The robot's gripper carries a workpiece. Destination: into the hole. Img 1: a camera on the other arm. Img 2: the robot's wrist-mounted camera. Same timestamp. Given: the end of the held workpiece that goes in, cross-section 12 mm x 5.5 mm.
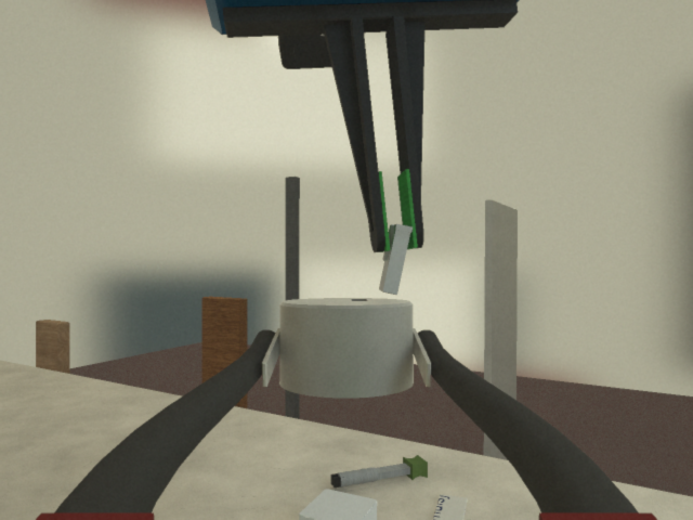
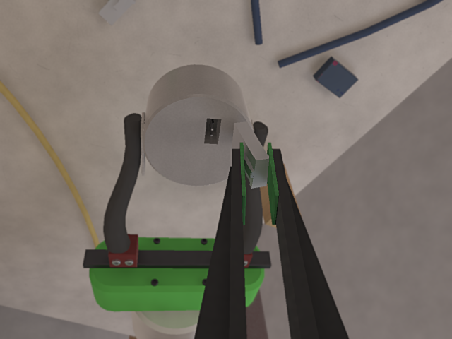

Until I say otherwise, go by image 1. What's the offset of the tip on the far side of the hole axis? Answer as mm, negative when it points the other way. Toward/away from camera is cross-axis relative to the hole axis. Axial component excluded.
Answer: +1.9
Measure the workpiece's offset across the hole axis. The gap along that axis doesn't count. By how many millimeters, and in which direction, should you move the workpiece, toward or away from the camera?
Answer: 1.9 mm toward the camera
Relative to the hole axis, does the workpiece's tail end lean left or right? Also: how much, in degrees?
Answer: 12° right
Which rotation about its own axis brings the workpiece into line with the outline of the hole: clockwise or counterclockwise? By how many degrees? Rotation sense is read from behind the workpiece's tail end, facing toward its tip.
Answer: 3° clockwise
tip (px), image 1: (387, 292)
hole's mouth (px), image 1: (359, 300)
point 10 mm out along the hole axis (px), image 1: (359, 273)
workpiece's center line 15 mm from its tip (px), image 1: (395, 253)
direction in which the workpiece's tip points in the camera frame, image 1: [-0.21, 0.98, 0.00]
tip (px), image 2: (239, 134)
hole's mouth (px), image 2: (212, 131)
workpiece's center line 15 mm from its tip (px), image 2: (251, 156)
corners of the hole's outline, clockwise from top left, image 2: (206, 118), (221, 119), (217, 144), (204, 143)
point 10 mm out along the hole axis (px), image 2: (214, 145)
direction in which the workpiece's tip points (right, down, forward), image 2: [-0.30, -0.63, 0.71]
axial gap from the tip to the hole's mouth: 2.7 mm
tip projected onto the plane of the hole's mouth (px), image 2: (238, 130)
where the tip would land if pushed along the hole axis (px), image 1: (387, 299)
